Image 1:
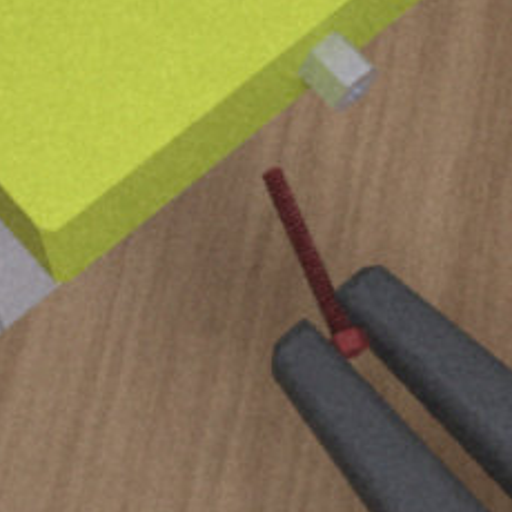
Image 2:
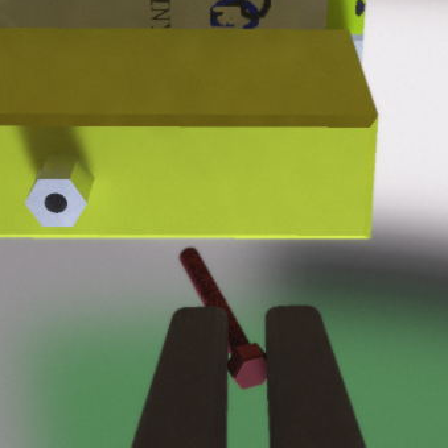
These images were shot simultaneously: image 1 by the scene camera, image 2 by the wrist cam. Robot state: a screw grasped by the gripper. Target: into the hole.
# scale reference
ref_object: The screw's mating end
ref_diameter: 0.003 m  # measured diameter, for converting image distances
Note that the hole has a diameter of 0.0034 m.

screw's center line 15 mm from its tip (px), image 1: (315, 272)
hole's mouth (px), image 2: (55, 203)
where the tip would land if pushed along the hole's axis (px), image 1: (254, 154)
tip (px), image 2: (188, 255)
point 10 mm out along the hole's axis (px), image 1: (407, 139)

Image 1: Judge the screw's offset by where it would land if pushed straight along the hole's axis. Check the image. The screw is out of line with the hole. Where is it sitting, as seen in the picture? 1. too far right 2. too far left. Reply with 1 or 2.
2

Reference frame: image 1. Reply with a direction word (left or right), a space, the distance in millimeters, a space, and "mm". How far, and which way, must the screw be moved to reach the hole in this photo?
right 16 mm
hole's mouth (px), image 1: (357, 90)
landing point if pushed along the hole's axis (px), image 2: (189, 242)

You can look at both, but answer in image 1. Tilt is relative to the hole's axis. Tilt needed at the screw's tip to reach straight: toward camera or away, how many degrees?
Toward, 7°

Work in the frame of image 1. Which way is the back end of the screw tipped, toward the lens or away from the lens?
Toward the lens
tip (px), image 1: (271, 172)
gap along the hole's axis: 3 mm

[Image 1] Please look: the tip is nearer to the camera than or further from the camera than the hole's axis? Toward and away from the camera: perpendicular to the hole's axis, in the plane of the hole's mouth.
nearer

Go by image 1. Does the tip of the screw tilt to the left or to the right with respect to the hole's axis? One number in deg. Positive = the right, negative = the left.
19
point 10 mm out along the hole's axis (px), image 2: (42, 240)
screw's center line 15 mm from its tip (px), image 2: (222, 315)
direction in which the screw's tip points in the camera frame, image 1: [-0.37, -0.85, 0.37]
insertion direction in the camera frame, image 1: [-0.66, -0.69, 0.29]
